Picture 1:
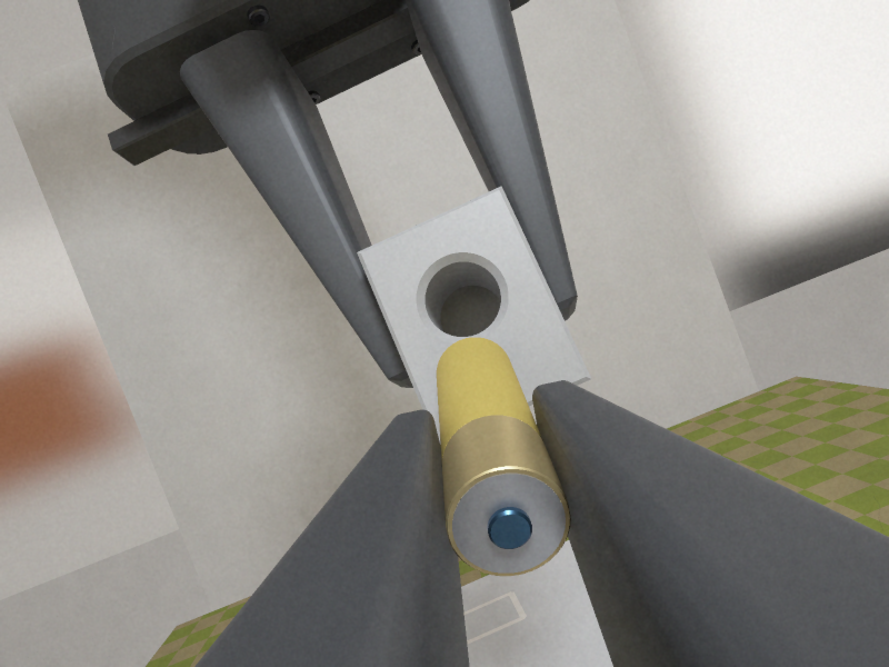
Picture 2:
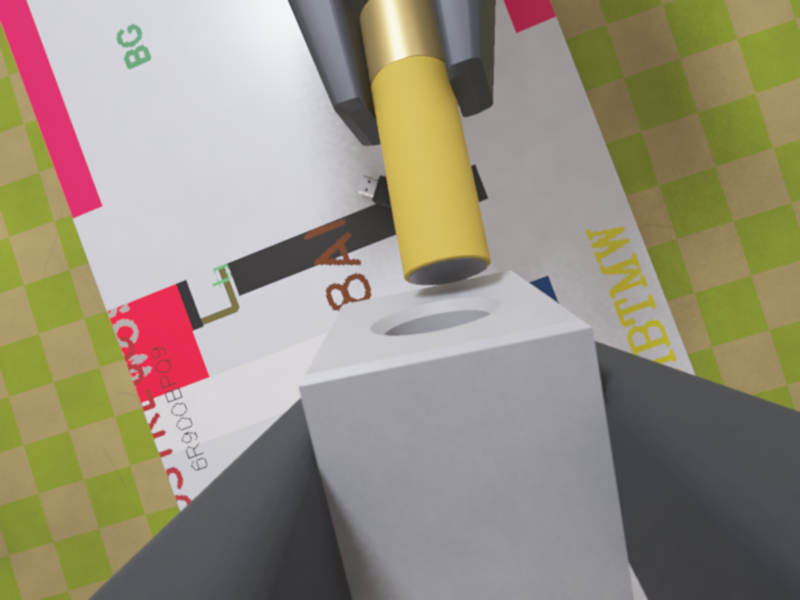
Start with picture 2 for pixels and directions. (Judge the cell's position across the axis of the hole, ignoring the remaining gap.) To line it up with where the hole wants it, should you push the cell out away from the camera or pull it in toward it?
Pull in
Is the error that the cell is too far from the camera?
Yes
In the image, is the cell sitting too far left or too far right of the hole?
Right
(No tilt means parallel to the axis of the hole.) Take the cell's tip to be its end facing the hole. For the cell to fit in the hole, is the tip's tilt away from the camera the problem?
No
